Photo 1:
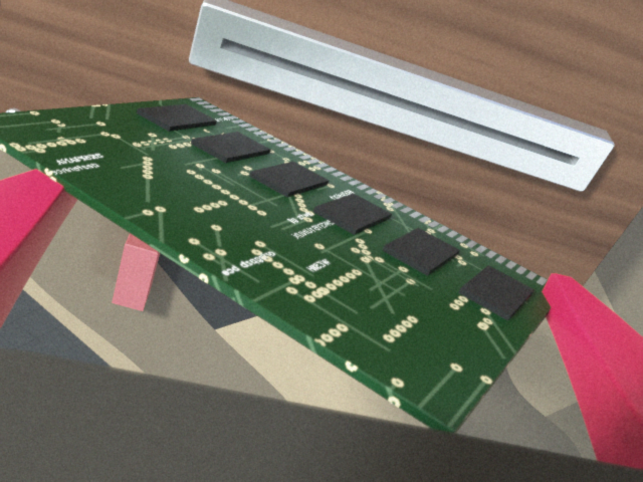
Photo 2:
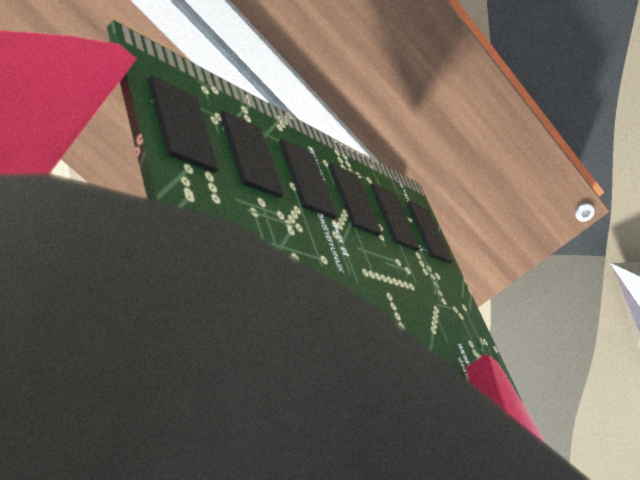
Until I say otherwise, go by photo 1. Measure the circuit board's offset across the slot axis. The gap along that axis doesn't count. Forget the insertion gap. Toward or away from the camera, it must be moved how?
Toward the camera
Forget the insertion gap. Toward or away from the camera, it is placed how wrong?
Too far away from the camera
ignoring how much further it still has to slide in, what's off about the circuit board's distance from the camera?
it's too far
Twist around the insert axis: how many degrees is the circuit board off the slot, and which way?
4.5°, counterclockwise
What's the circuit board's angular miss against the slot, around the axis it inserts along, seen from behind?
4.5 degrees counterclockwise
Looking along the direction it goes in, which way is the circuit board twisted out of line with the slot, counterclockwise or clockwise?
It's twisted 4.5° counterclockwise out of line.
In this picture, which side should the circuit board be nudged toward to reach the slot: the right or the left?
It should be nudged toward the right.
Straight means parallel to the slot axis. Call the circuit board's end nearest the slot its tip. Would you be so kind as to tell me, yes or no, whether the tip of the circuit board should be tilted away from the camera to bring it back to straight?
No
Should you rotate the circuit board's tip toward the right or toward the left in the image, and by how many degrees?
Toward the left, 25.8°
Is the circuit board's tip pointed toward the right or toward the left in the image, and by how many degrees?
Toward the right, 25.8°
